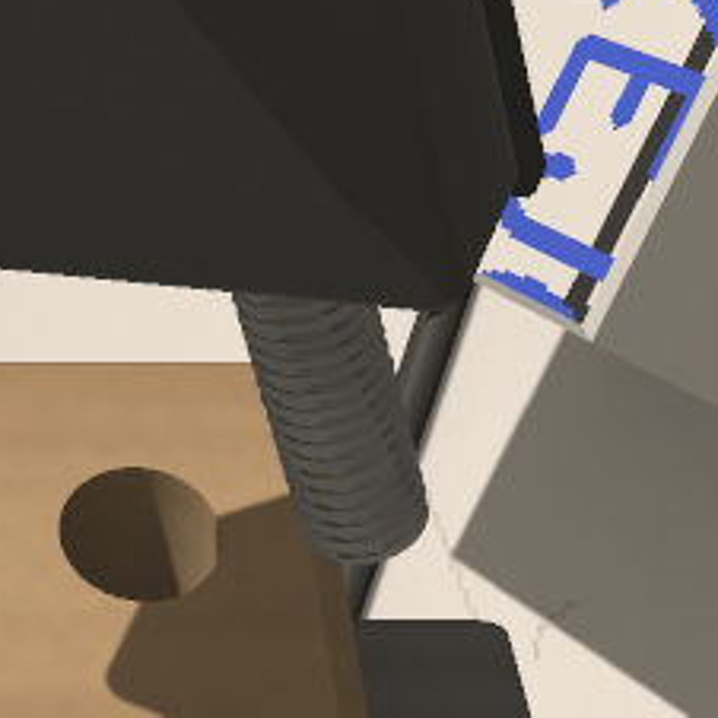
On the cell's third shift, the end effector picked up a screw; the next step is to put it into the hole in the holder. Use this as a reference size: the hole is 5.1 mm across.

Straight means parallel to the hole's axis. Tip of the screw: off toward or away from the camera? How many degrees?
Toward, 6°
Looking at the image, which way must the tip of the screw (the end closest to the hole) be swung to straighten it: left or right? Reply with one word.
left
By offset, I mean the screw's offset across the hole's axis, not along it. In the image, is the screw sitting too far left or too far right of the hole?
Right
